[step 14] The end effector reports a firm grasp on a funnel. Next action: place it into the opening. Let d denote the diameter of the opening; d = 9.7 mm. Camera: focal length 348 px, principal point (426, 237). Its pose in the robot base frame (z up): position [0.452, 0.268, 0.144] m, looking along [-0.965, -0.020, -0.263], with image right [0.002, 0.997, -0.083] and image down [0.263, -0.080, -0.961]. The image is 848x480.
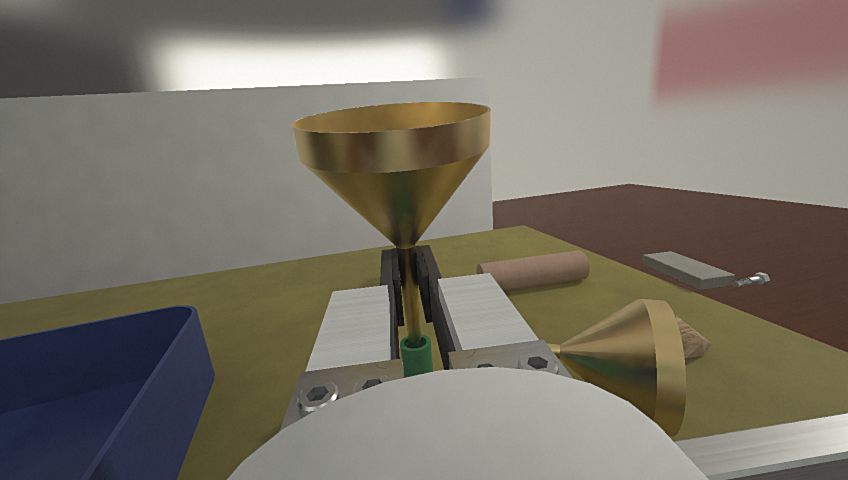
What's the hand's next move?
Swing the funnel's upper end 12° to the far side, pivoting on its tip. Move the funnel 3 mm to the near side. Then guide it straight in.
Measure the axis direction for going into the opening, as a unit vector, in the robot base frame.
[0.00, 0.00, -1.00]
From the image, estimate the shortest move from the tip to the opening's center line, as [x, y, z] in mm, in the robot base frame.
[2.5, 0.2, 0.0]
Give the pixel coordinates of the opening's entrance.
(415, 342)
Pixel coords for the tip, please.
(414, 337)
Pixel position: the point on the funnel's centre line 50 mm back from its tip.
(404, 235)
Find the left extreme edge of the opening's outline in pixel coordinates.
(404, 343)
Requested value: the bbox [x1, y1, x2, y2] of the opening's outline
[404, 336, 426, 348]
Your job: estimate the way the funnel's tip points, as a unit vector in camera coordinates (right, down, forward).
[0.06, 0.89, 0.45]
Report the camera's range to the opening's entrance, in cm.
15.7 cm
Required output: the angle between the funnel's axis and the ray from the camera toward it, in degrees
47°
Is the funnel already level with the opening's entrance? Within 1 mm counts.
Yes
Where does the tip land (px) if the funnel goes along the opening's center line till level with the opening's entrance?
(415, 339)
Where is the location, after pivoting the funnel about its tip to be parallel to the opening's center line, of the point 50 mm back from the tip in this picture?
(403, 227)
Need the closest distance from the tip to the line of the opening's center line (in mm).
3 mm
